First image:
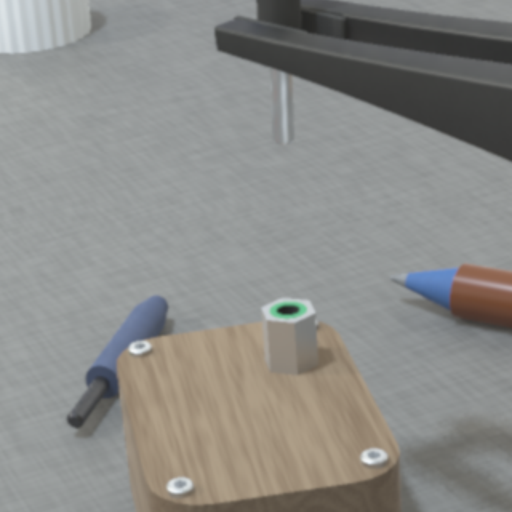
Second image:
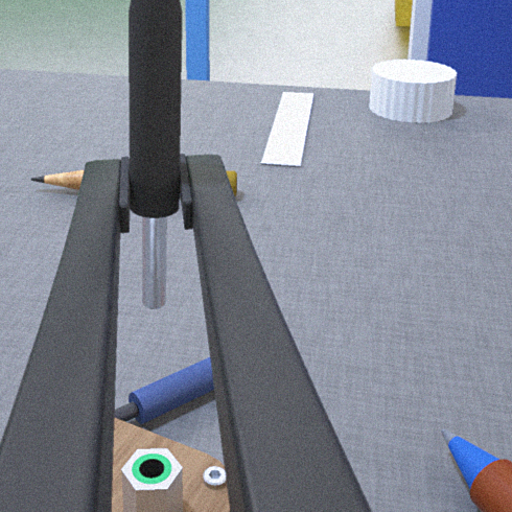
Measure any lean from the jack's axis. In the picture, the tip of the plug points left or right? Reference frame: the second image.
left

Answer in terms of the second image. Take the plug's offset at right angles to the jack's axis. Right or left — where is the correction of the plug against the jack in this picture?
Left
